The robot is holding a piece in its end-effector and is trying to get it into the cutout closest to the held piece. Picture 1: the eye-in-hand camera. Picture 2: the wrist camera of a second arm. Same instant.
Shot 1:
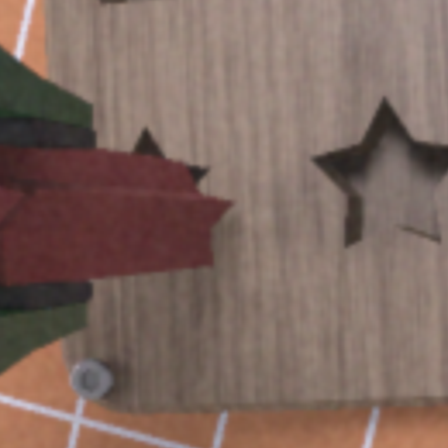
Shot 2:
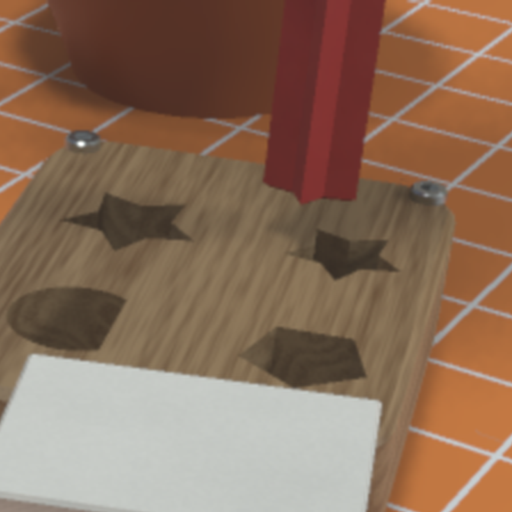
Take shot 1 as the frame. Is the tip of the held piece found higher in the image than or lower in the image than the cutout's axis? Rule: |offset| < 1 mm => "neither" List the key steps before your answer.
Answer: Tip at (183, 218), cutout at (148, 193)
Gap along the axis ≈ 8.3 mm
Pushed straight in, it lands at (197, 218)
Its miss has a component of 25.7 px down in the image
Scale that way ≈ 6.99 px/mm
Offset = 25.7 / 6.99 = 3.7 mm
=> Lower
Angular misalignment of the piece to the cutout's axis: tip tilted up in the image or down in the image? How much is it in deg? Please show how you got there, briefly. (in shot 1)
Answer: Tip at (183, 218)
50 mm back along its center line: (69, 216)
If it were straight, that would be at (69, 216)
The difference has a component of 0.0 px up in the image
At about 9.3 px/mm, that's 0.0 / 9.3 = 0.0 mm
Its rear end leans asin(0.0 / 50) = 0° that way
=> 0°
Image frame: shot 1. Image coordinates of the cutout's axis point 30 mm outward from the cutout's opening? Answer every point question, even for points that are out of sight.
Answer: (85, 188)
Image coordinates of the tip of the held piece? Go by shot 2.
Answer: (312, 189)
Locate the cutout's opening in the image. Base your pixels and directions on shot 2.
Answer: (345, 254)
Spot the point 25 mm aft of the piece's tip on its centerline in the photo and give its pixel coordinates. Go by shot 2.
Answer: (333, 34)
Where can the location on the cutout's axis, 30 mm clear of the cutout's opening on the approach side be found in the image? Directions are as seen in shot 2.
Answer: (372, 71)
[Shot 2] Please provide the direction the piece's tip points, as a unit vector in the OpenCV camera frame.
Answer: [-0.02, 0.80, 0.60]
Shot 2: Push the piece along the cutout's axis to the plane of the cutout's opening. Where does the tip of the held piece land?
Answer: (305, 237)
